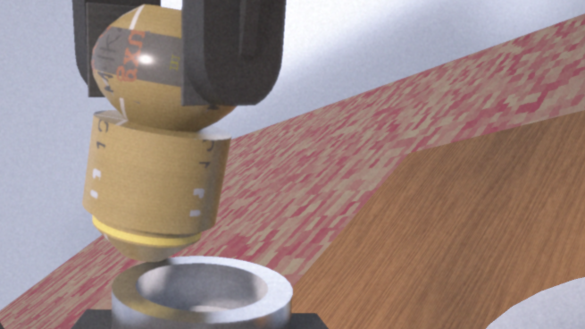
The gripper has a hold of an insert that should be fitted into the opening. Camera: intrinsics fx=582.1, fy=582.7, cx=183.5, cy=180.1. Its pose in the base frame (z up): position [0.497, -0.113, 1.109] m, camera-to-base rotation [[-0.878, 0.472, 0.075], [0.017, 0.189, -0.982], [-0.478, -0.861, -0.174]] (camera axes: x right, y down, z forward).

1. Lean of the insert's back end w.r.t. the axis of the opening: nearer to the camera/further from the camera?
nearer
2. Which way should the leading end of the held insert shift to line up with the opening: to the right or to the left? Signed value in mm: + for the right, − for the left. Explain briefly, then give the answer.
Tip at x=143, y=252, opening at x=201, y=284
Gap along the axis ≈ 0.9 mm
Pushed straight in, it lands at x=143, y=256
Its miss has a component of 58.6 px to the left
Scale that way ≈ 5.3 px/mm
Offset = 58.6 / 5.3 = 11.1 mm
Final answer: 11.1
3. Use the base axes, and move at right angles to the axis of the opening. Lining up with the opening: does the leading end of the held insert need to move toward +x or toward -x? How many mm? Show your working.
Move to the right ≈ 11.1 mm, along [-0.87, 0.00, -0.49]
Move further from the camera ≈ -15.3 mm, along [0.00, -1.00, 0.00]
x: 11.1 × -0.87 + -15.3 × 0.0 = -9.7 mm
Final answer: -x, 9.7 mm
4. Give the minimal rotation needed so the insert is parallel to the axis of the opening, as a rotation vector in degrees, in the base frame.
[2, 9, 1]
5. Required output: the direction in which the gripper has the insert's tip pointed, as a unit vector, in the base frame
[0.61, -0.05, -0.79]
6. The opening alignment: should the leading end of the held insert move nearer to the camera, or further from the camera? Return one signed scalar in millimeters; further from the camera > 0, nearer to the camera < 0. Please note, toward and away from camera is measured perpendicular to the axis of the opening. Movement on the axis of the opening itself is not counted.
-15.3
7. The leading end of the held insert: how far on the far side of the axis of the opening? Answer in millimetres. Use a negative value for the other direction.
15.3
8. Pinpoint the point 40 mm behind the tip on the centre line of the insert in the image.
x=174, y=50
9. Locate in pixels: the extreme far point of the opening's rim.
x=198, y=262
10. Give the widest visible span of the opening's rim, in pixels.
132 px
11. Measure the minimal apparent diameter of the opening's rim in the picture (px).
48 px
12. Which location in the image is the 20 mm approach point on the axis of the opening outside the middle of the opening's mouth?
x=203, y=172
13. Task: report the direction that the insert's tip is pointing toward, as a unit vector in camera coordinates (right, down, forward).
[-0.16, 0.96, 0.23]
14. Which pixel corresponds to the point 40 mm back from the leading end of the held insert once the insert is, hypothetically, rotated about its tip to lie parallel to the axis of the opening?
x=143, y=48
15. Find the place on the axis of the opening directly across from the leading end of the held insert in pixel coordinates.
x=201, y=279
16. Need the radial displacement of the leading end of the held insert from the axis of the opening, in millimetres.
18.9 mm
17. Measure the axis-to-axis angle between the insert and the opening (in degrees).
9°
